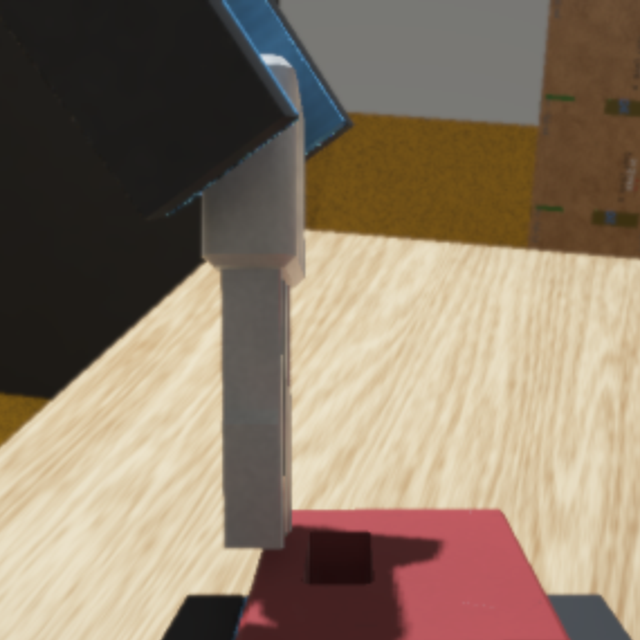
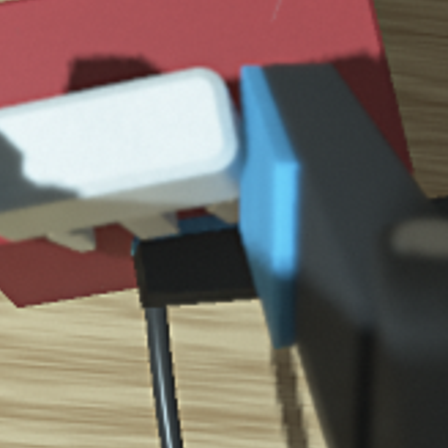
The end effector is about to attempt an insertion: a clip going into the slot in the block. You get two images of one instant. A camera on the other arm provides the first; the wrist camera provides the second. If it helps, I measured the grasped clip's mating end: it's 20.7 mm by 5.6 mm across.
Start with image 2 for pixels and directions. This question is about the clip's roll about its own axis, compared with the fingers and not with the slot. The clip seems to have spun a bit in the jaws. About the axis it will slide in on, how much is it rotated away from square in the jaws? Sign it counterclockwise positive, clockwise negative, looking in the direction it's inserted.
8°
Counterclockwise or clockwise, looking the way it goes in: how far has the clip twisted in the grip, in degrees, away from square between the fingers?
counterclockwise, 8 degrees
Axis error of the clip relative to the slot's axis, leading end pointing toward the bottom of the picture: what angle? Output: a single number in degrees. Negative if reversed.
-1
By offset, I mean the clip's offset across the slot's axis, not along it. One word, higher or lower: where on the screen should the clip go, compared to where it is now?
higher
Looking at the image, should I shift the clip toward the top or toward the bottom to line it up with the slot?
Shift it toward the top of the image.
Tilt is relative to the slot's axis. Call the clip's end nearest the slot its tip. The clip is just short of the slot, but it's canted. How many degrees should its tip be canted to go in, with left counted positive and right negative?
+8°
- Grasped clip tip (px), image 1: (260, 538)
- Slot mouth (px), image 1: (339, 555)
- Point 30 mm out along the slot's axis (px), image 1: (337, 255)
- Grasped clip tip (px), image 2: (156, 210)
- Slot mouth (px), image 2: (145, 142)
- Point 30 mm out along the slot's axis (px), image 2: (141, 80)
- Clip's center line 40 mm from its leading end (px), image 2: (92, 151)
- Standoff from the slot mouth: 1.8 mm
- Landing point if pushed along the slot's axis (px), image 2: (156, 213)
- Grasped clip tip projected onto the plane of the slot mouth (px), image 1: (260, 555)
